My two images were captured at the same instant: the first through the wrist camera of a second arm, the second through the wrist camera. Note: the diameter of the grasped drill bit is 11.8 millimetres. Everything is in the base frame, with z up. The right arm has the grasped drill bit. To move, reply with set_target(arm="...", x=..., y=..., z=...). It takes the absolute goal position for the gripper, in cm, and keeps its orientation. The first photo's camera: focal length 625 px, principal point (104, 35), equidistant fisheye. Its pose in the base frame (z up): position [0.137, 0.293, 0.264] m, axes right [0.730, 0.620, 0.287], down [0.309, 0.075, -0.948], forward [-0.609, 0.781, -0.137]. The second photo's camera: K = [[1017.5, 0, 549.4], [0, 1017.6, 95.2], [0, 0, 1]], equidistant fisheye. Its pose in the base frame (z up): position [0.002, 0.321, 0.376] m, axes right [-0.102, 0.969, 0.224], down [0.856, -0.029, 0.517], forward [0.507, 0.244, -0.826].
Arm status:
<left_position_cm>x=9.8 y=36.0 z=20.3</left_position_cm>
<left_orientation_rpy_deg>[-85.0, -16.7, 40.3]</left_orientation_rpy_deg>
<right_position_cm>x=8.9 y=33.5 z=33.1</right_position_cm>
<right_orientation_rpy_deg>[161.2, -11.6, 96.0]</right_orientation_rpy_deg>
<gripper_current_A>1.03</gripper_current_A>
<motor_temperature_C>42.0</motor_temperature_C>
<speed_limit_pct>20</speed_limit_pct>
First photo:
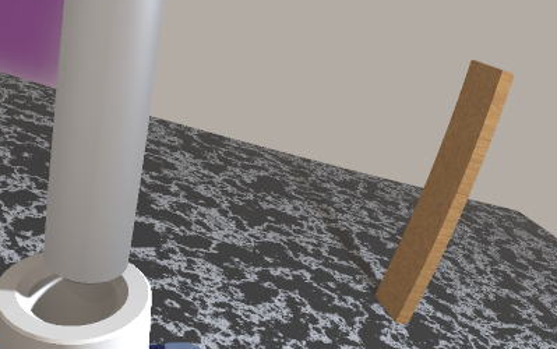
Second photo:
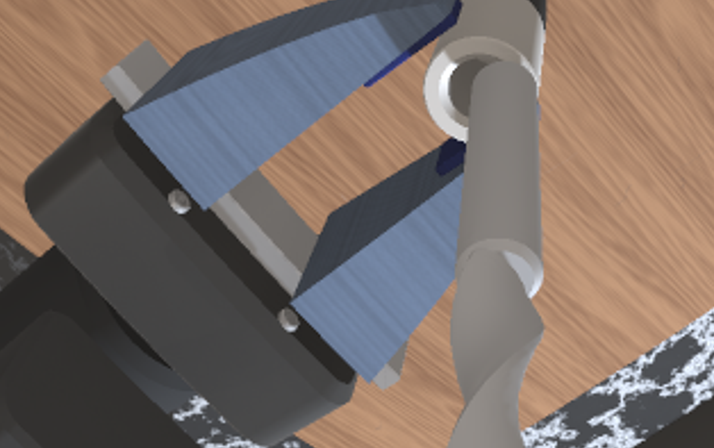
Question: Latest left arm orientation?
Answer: [-85.0, -16.7, 40.3]
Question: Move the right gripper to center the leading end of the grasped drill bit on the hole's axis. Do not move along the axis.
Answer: set_target(arm="right", x=9.1, y=33.1, z=33.0)
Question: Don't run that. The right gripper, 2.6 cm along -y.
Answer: set_target(arm="right", x=8.9, y=30.9, z=33.1)
